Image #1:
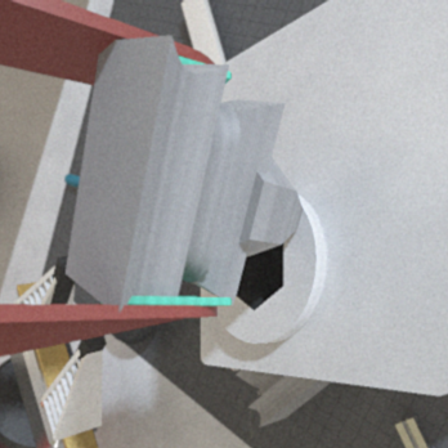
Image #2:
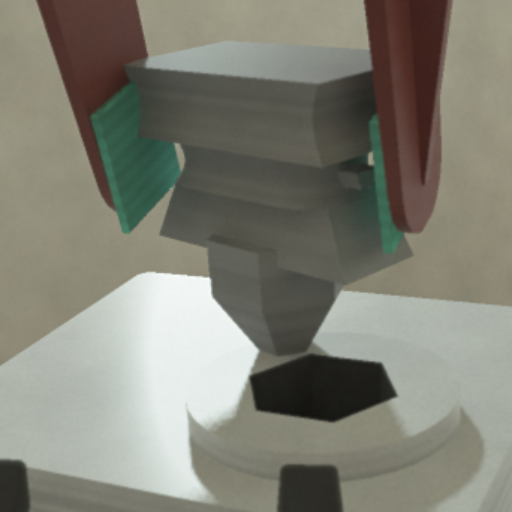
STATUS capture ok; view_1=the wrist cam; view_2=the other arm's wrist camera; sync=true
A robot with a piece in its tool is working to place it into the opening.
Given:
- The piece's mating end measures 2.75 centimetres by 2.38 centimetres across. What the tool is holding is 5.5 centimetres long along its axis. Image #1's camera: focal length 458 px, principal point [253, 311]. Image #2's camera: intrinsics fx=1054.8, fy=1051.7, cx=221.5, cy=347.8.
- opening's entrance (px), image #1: [254, 264]
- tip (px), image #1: [288, 214]
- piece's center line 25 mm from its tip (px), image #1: [222, 200]
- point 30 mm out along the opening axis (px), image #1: [172, 256]
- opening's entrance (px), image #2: [321, 385]
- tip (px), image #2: [285, 345]
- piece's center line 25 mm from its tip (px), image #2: [277, 223]
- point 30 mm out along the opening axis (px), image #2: [313, 226]
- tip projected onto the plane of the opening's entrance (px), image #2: [285, 345]
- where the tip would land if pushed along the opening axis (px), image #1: [289, 215]
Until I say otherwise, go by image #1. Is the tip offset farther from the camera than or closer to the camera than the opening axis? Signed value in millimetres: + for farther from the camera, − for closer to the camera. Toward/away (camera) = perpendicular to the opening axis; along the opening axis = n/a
-11
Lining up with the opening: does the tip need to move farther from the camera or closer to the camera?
farther
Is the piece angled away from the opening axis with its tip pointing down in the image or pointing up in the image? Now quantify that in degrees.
0°
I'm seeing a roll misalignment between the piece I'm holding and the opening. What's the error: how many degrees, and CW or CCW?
21° CW
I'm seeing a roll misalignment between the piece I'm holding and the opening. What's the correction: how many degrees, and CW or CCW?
21° CCW
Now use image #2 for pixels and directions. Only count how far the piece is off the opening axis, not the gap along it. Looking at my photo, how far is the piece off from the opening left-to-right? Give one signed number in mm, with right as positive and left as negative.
-6 mm
